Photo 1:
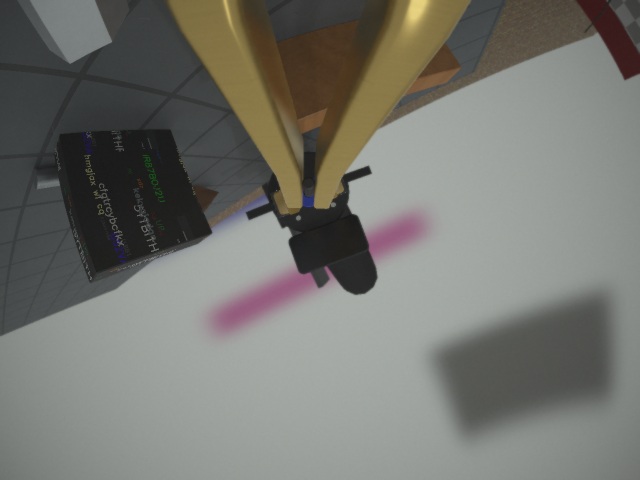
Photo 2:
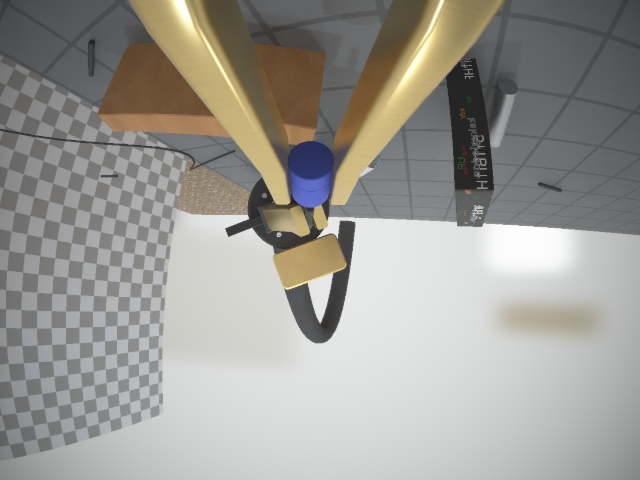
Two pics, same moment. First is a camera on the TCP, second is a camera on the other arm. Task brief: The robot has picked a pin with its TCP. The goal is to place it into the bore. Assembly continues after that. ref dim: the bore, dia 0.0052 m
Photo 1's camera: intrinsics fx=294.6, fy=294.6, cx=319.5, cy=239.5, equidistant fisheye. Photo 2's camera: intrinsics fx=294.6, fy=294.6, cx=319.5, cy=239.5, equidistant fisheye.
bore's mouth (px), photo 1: x=308, y=192
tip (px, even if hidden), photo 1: x=309, y=192
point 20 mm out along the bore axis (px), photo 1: x=308, y=192
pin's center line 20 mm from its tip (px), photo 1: x=308, y=188
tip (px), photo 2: x=310, y=208
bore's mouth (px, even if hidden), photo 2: x=310, y=190
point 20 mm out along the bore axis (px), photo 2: x=310, y=208
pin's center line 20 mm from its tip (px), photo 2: x=309, y=219
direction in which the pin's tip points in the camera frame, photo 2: [0.06, -0.18, -0.98]
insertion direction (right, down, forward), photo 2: [0.04, -0.26, -0.97]
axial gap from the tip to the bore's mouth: 19.4 mm
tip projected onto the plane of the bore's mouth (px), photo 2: x=310, y=190
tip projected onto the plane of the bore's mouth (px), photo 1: x=308, y=192

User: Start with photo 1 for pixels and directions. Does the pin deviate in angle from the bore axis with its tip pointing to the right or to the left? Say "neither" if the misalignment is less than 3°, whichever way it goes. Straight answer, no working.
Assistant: neither

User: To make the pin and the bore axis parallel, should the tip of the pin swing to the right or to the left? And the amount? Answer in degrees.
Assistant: 0°

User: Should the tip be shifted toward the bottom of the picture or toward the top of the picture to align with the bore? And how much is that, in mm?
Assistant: 0.2 mm up

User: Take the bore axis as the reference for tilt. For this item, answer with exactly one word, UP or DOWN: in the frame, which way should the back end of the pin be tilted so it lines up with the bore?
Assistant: DOWN

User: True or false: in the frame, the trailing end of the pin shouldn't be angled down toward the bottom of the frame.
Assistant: False

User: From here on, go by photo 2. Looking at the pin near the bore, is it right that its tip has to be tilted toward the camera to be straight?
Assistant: No
